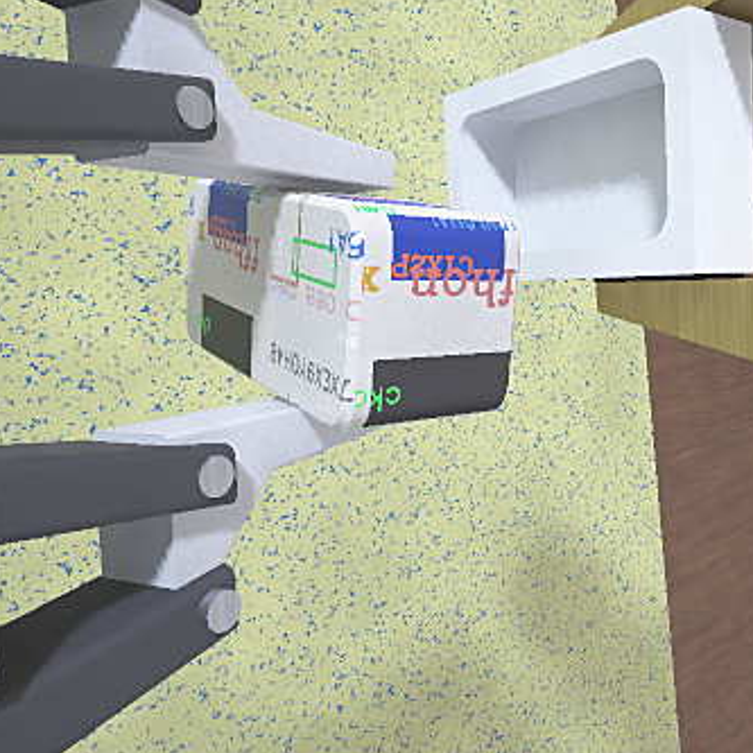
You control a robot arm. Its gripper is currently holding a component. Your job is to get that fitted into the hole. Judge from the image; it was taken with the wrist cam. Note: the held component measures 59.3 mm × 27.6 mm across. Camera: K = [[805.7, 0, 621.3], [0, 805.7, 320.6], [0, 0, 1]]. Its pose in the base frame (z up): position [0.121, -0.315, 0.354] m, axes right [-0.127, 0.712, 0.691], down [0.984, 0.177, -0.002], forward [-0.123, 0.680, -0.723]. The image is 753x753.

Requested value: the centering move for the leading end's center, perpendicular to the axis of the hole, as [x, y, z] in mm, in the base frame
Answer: [-20.0, -4.8, 0.5]
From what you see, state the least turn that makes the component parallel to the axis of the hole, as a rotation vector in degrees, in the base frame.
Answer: [2, 1, 2]
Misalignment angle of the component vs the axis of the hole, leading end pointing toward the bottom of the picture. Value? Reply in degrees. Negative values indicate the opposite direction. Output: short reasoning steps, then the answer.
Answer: Leading end at [406, 286]
20 mm back along its center line: [280, 286]
If it were straight, that would be at [278, 290]
The difference has a component of 4.4 px toward the top of the picture
At about 6.96 px/mm, that's 4.4 / 6.96 = 0.6 mm
Its back end leans asin(0.6 / 20) = 2° that way, so its leading end points toward the bottom of the picture
Answer: +2
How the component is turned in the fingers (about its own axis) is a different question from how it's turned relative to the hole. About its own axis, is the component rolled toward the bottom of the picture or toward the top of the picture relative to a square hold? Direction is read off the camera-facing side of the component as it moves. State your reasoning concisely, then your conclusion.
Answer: Across its leading end, its midline runs from [401, 364] to [411, 206]
Square in the fingers, that would run from [408, 366] to [404, 206]
So it's rolled about 10° toward the bottom of the picture
Answer: Down
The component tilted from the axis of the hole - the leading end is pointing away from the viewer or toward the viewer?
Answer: Away
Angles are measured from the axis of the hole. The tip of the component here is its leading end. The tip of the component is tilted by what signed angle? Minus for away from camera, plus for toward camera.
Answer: -2°
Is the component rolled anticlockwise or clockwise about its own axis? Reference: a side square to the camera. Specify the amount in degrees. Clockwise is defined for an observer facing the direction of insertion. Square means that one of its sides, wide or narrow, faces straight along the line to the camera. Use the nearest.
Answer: Clockwise, 9°
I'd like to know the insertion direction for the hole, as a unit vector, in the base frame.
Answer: [-0.23, 0.97, 0.03]
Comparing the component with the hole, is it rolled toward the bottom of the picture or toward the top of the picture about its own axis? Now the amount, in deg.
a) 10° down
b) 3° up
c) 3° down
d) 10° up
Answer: a
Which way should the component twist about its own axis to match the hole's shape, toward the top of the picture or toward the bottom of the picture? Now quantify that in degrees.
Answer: Up, 10°
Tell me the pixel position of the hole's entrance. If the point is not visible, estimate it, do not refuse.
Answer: [547, 169]
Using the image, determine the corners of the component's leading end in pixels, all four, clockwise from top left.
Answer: [331, 193], [522, 224], [506, 410], [323, 331]
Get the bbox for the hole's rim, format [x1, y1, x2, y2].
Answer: [457, 50, 668, 256]
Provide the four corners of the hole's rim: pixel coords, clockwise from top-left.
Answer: [457, 118], [663, 50], [668, 239], [463, 256]
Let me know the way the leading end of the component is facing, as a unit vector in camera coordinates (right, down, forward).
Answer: [0.71, -0.03, 0.70]
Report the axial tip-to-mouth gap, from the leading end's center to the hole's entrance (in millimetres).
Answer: 29.1 mm
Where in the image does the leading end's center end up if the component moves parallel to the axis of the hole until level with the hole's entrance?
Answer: [551, 282]
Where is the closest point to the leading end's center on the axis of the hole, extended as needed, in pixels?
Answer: [401, 157]
